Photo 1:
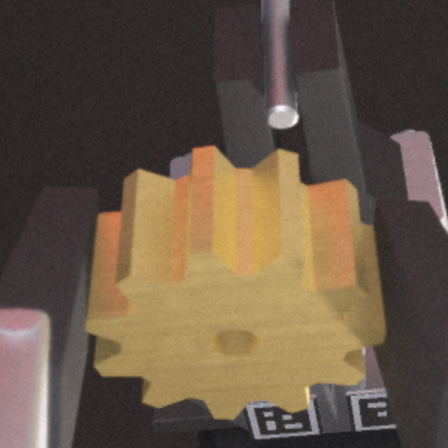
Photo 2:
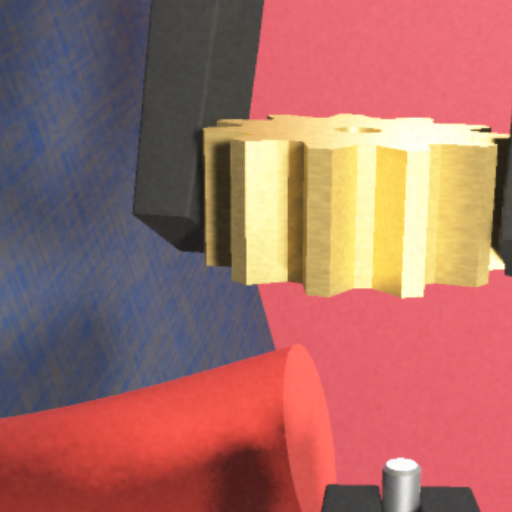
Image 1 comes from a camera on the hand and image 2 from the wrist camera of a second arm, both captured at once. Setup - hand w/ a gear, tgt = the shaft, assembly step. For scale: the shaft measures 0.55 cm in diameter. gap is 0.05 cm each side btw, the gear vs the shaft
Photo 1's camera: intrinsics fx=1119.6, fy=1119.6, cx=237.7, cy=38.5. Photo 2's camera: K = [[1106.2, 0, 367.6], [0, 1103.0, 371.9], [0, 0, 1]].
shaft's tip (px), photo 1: (281, 119)
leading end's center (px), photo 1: (234, 238)
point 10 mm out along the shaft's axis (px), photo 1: (283, 164)
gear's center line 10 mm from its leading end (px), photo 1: (234, 295)
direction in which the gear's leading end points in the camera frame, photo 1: [-0.01, -0.67, 0.74]
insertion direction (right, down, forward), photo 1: [-0.01, -0.67, 0.74]
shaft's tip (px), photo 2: (401, 464)
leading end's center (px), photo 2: (354, 260)
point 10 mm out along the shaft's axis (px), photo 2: (404, 397)
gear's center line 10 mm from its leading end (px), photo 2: (356, 187)
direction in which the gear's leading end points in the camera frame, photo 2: [-0.03, 0.95, 0.32]
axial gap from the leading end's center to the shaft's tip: 28.0 mm
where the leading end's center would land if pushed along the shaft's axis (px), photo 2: (349, 448)
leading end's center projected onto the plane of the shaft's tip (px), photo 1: (233, 101)

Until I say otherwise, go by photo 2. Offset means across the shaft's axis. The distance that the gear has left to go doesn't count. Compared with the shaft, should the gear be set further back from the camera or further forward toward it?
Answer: Further forward

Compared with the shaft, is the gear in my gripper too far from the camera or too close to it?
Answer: It's too far from the camera.

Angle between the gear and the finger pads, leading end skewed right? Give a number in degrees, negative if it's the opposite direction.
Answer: 0

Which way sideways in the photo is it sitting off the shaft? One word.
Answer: left
